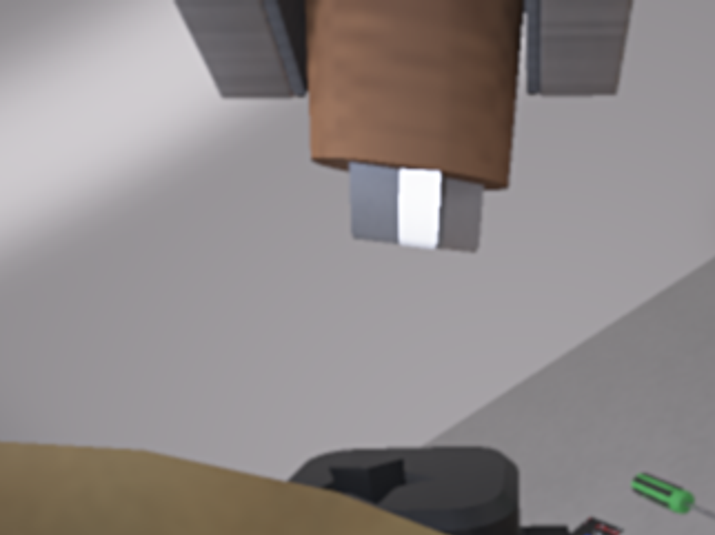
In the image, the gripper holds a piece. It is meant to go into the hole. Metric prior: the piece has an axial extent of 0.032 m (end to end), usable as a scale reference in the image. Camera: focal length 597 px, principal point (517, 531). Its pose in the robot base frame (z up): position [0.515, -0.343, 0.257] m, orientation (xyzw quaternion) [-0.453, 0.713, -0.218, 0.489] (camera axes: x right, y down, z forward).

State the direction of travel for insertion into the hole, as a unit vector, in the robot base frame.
[0.00, 0.48, -0.88]
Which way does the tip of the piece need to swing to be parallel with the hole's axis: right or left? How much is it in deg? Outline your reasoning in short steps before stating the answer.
Tip at (410, 245)
20 mm back along its center line: (417, 39)
If it were straight, that would be at (390, 37)
The difference has a component of 26.0 px right
At about 9.46 px/mm, that's 26.0 / 9.46 = 2.7 mm
Its tail end leans asin(2.7 / 20) = 8° that way, so its tip points left
Answer: 8° right
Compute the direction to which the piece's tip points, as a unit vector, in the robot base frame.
[0.00, 0.59, -0.80]
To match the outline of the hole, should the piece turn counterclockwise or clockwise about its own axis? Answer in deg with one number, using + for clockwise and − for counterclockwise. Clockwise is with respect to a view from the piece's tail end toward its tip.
11
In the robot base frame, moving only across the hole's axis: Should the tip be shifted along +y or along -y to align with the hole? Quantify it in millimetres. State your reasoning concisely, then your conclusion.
Move right ≈ -8.7 mm, along [0.10, -0.87, -0.47]
Move farther from the camera ≈ 0.2 mm, along [0.99, 0.09, 0.05]
y: -8.7 × -0.87 + 0.2 × 0.09 = 7.6 mm
Answer: 7.6 mm +y
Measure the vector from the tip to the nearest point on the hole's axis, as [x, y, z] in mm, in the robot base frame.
[-0.7, 7.7, 4.2]
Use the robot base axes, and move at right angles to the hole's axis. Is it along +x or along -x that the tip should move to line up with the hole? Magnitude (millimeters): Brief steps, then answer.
Move right ≈ -8.7 mm, along [0.10, -0.87, -0.47]
Move farther from the camera ≈ 0.2 mm, along [0.99, 0.09, 0.05]
x: -8.7 × 0.1 + 0.2 × 0.99 = -0.7 mm
Answer: 0.7 mm -x
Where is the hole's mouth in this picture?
(370, 479)
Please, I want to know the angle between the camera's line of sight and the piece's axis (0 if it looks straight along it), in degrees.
89
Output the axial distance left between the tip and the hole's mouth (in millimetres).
29.5
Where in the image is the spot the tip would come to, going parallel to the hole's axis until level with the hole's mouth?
(433, 474)
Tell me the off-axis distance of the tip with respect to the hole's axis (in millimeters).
8.7
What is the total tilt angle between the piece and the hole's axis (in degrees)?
8
